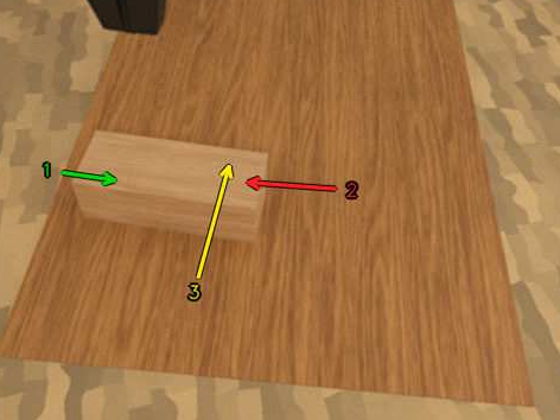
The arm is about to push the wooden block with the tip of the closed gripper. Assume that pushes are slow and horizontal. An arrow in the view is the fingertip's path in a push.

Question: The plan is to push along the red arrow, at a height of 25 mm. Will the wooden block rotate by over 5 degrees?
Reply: No
